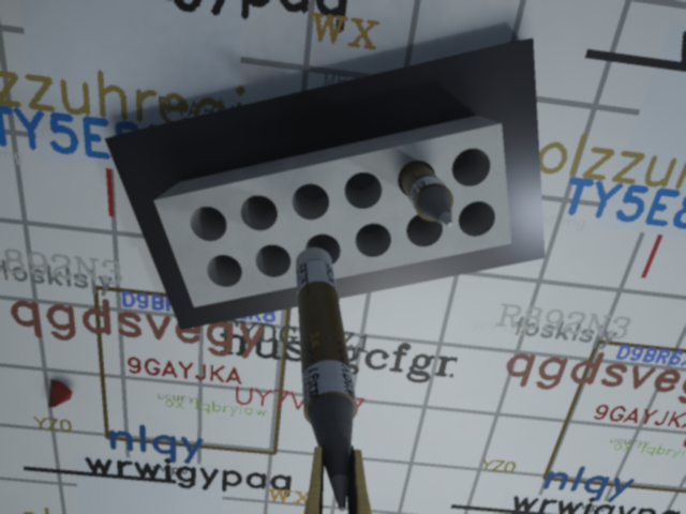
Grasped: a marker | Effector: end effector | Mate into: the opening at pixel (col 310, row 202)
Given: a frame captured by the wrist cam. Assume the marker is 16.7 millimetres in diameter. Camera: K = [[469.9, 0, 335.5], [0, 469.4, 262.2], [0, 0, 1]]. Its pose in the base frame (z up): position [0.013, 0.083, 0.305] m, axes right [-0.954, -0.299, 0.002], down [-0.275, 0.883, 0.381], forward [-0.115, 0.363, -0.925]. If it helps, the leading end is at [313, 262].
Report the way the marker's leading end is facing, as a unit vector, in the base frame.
[0.14, -0.12, -0.98]
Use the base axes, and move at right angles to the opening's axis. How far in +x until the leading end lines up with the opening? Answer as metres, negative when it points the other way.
+0.008
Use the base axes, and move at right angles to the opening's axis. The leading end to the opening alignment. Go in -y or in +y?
-y
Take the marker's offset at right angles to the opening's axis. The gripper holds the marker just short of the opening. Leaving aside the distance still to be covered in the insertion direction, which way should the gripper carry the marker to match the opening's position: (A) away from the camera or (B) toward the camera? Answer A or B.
B
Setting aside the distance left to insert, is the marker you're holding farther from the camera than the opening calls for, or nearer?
Farther
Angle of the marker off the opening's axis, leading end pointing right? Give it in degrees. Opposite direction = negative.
-7
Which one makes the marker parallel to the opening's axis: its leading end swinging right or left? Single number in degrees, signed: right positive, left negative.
+7
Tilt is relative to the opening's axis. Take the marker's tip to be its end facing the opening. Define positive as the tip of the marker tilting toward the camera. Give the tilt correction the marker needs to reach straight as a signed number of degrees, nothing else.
-8
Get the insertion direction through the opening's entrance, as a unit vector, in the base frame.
[0.00, 0.00, -1.00]
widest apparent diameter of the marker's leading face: 32 px
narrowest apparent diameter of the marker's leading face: 27 px
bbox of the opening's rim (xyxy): [292, 183, 329, 219]
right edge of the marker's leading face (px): [329, 263]
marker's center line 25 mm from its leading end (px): [317, 293]
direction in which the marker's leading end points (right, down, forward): [-0.10, -0.52, 0.85]
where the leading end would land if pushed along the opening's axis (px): [316, 233]
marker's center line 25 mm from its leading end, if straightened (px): [311, 284]
